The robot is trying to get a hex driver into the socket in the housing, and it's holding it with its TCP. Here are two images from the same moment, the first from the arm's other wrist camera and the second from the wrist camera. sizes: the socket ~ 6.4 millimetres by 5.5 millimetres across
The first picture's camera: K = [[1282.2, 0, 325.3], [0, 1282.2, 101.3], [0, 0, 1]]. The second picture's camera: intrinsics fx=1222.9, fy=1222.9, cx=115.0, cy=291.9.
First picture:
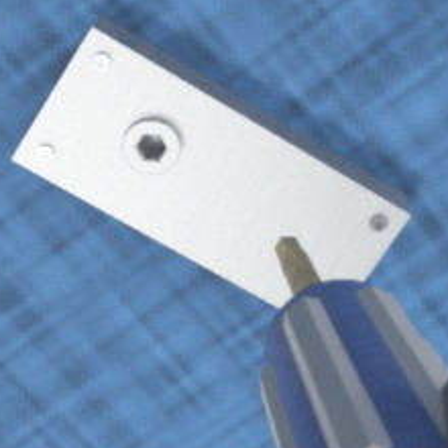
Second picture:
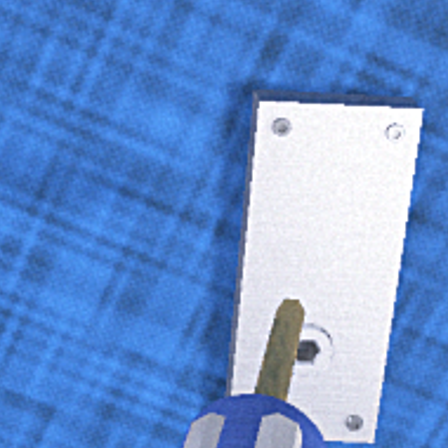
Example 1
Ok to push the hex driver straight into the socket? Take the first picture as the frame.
No. Tilt the hex driver's tail end 5° to the left and 11° away from the viewer, pivoting on its tip. Move the hex driver 30.6 mm to the left and 1.5 mm toward the viewer. Then push it straight in.
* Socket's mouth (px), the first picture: [151, 148]
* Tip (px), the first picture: [287, 247]
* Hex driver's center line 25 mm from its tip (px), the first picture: [305, 283]
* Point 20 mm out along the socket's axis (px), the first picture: [142, 182]
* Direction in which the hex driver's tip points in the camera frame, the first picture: [-0.15, -0.14, 0.98]
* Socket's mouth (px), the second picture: [306, 352]
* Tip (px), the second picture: [291, 309]
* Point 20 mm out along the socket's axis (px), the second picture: [318, 390]
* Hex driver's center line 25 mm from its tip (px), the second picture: [278, 362]
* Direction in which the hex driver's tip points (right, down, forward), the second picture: [0.22, -0.36, 0.91]
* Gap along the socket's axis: 41.7 mm
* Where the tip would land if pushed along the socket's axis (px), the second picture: [268, 238]
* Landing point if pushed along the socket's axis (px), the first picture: [286, 168]
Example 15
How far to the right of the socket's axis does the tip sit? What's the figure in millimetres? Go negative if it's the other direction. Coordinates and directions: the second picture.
-0.2
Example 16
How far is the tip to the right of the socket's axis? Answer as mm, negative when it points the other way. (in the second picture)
-0.2
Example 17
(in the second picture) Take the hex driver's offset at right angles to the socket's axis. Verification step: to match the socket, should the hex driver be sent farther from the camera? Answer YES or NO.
YES
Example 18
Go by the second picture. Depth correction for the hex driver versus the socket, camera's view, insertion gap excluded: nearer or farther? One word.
farther
